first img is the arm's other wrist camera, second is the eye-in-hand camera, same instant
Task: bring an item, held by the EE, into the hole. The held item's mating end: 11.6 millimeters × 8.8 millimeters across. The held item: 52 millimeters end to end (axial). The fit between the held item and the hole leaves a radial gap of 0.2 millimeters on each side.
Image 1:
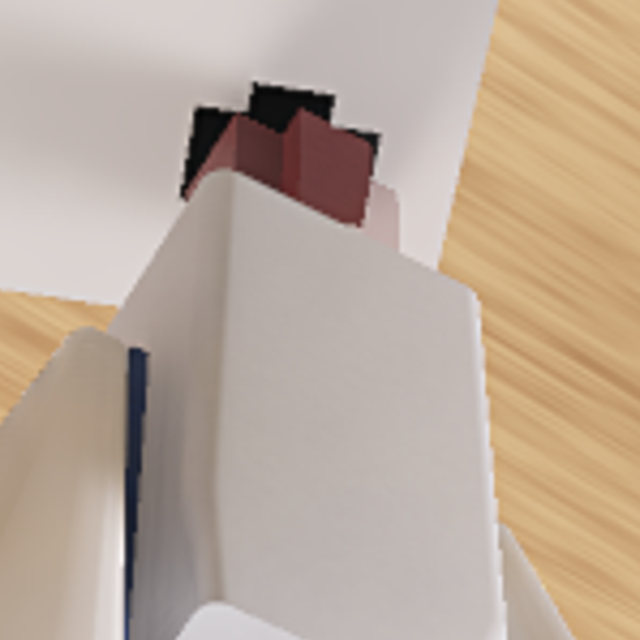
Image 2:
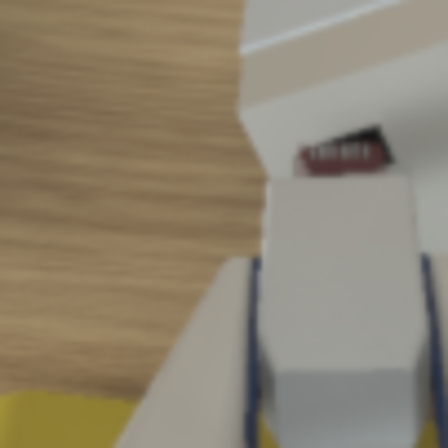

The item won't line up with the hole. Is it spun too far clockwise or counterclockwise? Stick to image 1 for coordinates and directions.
It's spun 20° too far clockwise.
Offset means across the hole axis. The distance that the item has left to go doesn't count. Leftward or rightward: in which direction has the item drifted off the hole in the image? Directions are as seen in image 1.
Rightward
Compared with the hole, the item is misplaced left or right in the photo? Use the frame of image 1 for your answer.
Right
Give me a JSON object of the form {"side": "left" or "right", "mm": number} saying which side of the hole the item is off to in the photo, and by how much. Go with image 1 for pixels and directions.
{"side": "right", "mm": 1}
